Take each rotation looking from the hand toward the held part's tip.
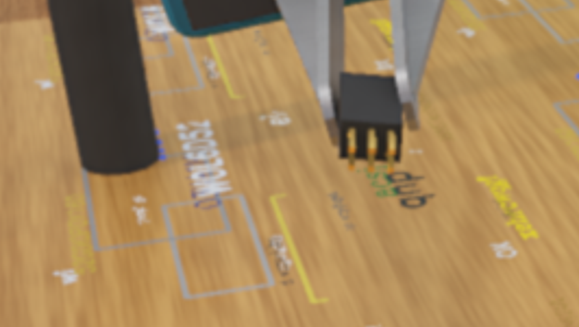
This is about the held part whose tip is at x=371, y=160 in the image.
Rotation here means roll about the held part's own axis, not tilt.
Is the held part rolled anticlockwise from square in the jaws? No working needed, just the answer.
yes
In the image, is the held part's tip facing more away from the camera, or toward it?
toward
